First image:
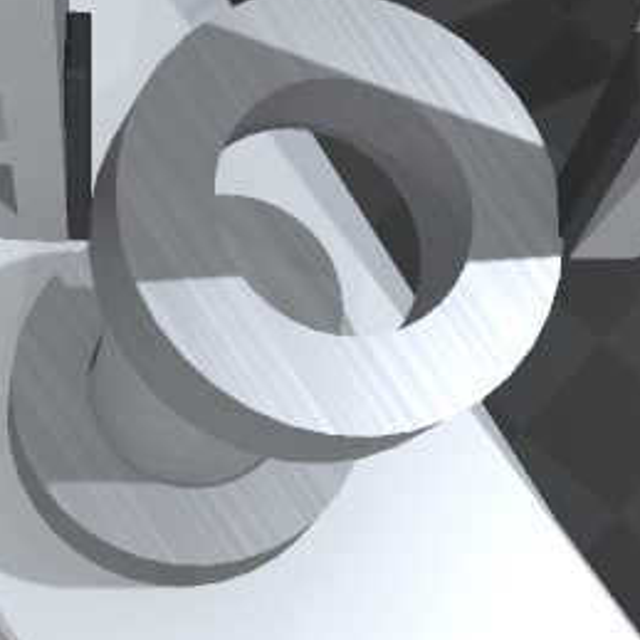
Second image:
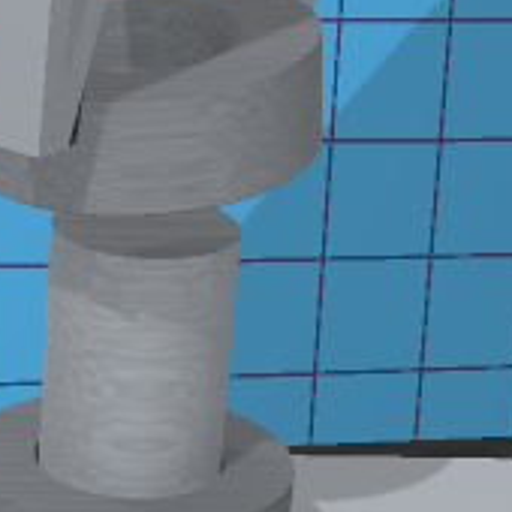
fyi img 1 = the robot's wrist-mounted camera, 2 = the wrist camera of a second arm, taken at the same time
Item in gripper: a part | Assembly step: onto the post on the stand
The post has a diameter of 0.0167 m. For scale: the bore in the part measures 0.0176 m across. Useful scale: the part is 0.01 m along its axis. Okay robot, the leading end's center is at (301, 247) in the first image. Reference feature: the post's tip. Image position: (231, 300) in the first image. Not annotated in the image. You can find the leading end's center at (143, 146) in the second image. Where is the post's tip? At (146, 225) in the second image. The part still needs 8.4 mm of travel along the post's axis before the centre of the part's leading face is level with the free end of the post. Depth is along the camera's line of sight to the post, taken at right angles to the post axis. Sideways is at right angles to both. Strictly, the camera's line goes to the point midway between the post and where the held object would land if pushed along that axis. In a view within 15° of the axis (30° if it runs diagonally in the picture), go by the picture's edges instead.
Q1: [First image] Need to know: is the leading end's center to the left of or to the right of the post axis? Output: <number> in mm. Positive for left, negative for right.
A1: -2.8
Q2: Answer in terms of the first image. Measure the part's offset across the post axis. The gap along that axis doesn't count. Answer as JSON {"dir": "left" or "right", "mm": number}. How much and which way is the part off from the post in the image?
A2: {"dir": "right", "mm": 2.8}
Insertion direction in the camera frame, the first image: [-0.14, 0.37, 0.92]
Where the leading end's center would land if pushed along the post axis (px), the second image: (137, 239)
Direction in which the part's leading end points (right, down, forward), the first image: [-0.25, 0.31, 0.92]
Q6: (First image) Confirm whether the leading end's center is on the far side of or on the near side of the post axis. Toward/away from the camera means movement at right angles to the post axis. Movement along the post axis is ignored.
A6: Far side
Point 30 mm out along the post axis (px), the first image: (307, 133)
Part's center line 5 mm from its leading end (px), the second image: (141, 90)
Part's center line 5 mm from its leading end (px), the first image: (323, 226)
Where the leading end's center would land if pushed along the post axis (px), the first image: (280, 287)
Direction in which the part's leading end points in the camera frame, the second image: [0.07, 0.85, 0.52]
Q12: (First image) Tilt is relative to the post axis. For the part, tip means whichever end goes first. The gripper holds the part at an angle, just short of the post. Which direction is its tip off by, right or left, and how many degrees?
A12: Left, 7 degrees
